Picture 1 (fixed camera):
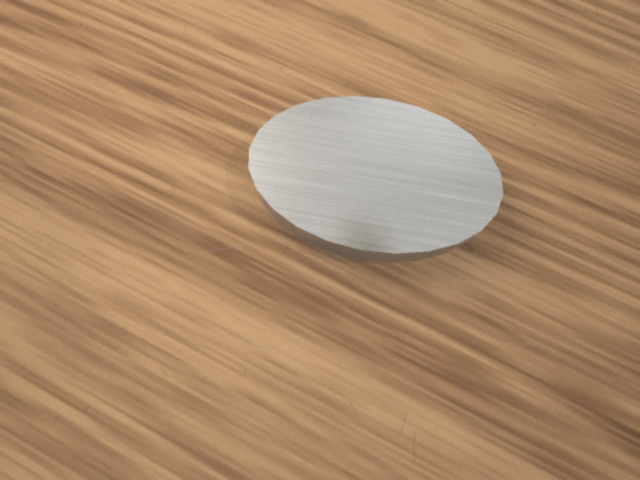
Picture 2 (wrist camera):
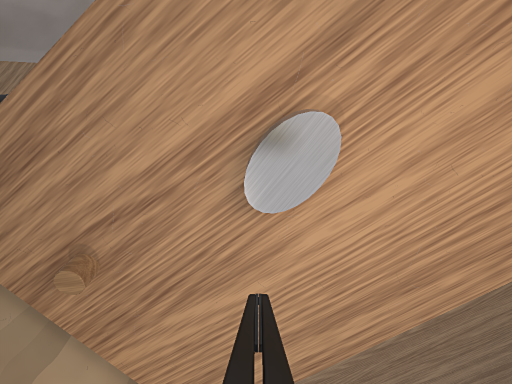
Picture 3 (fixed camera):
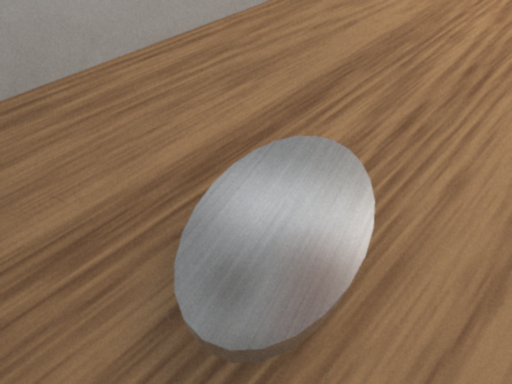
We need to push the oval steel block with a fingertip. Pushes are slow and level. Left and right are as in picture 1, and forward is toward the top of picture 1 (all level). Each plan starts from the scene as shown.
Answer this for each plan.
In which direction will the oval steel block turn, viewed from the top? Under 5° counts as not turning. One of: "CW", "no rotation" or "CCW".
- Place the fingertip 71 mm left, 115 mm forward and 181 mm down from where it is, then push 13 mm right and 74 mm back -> CCW
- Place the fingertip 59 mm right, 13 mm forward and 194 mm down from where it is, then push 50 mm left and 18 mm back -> CW
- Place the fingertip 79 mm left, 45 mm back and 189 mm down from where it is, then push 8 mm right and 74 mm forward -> CW
